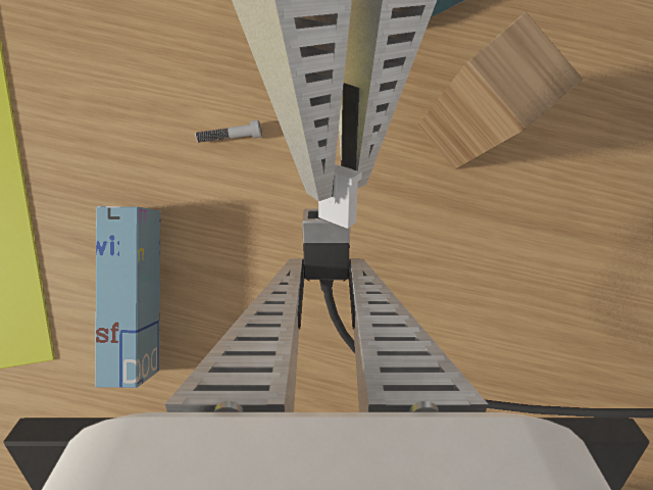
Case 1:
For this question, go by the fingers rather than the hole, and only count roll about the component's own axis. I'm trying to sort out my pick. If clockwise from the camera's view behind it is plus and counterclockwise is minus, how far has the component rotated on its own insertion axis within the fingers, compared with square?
-18°
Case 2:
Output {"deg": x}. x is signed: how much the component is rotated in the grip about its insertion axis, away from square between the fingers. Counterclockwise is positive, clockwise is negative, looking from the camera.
{"deg": 18}
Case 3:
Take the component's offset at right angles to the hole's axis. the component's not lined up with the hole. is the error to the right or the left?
to the right
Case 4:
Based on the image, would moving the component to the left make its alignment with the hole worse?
No
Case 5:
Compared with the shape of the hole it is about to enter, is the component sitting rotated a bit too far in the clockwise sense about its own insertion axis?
Yes
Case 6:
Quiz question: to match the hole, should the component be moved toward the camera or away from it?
Away from it
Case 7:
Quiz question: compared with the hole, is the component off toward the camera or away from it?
Toward it
